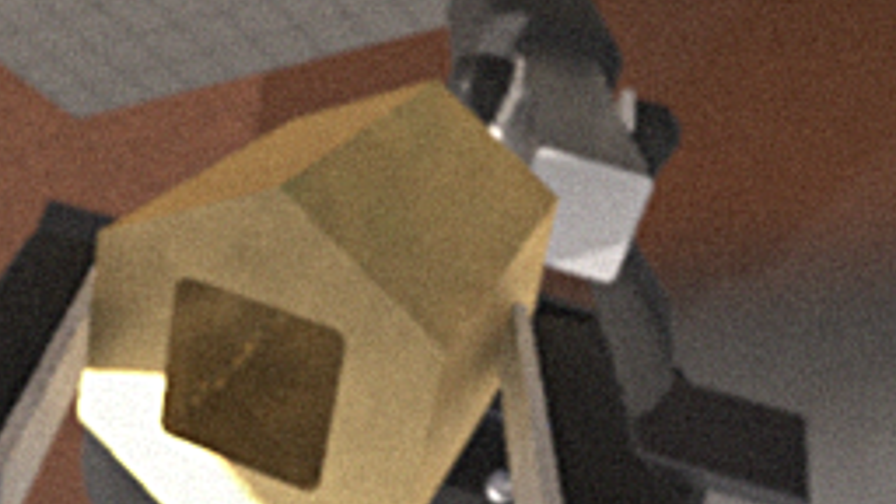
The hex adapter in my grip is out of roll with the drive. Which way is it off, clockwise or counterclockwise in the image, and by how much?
Counterclockwise, by 7°.

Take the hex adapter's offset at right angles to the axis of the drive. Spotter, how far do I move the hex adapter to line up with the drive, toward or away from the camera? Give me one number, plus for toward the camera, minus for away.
-8 mm

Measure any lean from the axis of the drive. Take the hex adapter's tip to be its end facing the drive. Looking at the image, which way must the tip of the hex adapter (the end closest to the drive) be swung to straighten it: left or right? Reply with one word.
left

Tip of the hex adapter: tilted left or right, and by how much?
Right by 18°

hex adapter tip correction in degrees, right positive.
-18

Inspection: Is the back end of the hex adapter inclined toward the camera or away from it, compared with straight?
The back end is inclined 8° toward the camera.

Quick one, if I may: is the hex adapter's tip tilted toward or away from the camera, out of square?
Away

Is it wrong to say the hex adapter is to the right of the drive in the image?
Yes

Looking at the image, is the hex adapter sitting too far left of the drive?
Yes
